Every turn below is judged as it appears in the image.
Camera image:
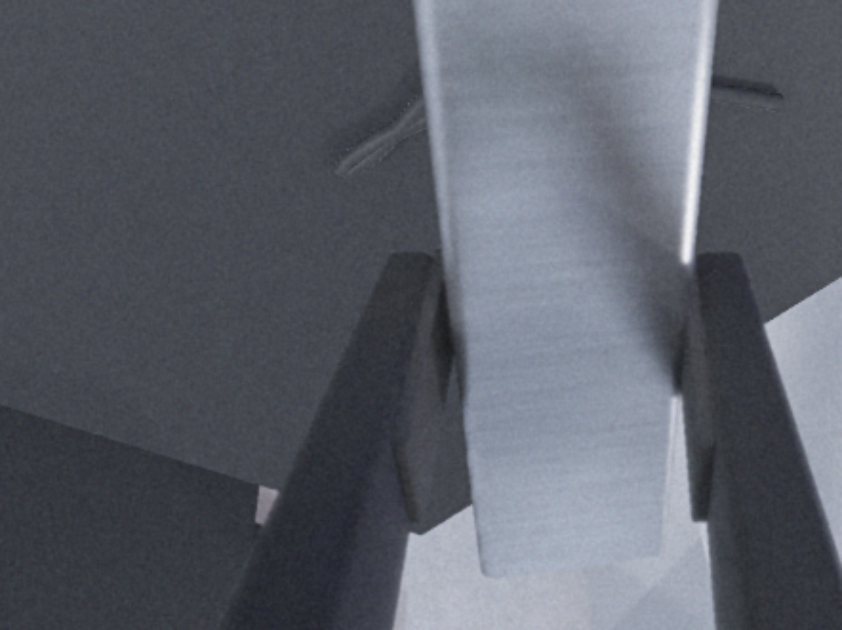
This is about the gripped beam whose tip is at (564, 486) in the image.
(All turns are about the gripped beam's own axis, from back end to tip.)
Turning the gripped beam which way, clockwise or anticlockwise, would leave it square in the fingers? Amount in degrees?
Clockwise, 8.8°
